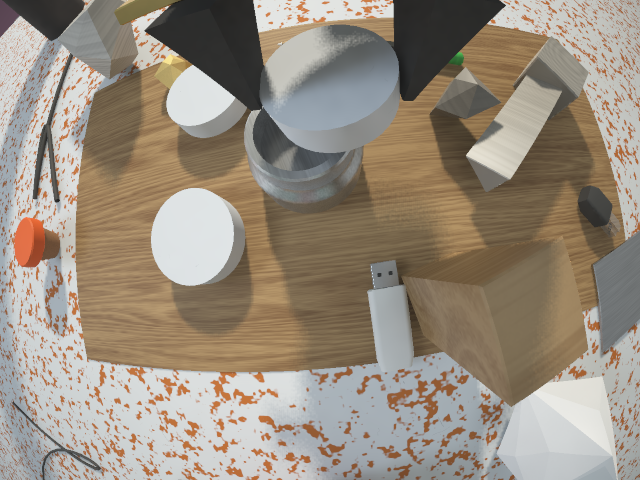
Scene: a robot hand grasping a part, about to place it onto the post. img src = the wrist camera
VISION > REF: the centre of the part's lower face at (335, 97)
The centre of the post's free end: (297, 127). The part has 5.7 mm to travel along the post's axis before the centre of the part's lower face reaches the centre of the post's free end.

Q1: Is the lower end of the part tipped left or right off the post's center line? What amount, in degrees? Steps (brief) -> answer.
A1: Lower end at (335, 97)
10 mm back along its center line: (329, 81)
If it were straight, that would be at (334, 81)
The difference has a component of 4.7 px left
At about 2.92 px/mm, that's 4.7 / 2.92 = 1.6 mm
Its tail end leans asin(1.6 / 10) = 9° that way, so its lower end points right
Answer: Right, 9°
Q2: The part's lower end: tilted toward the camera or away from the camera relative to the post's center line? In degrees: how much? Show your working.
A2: Lower end at (335, 97)
10 mm back along its center line: (329, 81)
If it were straight, that would be at (334, 81)
The difference has a component of 1.6 px away from the camera
At about 2.25 px/mm, that's 1.6 / 2.25 = 0.7 mm
Its tail end leans asin(0.7 / 10) = 4° that way, so its lower end points toward the camera
Answer: Toward, 4°
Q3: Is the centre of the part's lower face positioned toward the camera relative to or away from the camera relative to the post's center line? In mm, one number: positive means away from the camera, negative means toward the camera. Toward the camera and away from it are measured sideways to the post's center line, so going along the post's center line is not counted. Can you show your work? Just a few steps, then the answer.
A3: Lower end at (335, 97), post at (297, 127)
Gap along the axis ≈ 5.7 mm
Pushed straight on, it lands at (336, 105)
Its miss has a component of 15.5 px away from the camera
Scale that way ≈ 2.18 px/mm
Offset = 15.5 / 2.18 = 7.1 mm
Answer: 7.1
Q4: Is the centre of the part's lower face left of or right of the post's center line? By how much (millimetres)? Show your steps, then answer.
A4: Lower end at (335, 97), post at (297, 127)
Gap along the axis ≈ 5.7 mm
Pushed straight on, it lands at (336, 105)
Its miss has a component of 41.3 px right
Scale that way ≈ 2.6 px/mm
Offset = 41.3 / 2.6 = 15.9 mm
Answer: Right, 15.9 mm
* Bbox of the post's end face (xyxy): [245, 83, 353, 178]
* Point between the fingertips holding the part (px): (331, 90)
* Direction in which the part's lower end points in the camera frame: [0.25, 0.14, 0.96]
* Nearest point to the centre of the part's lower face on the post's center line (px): (295, 120)
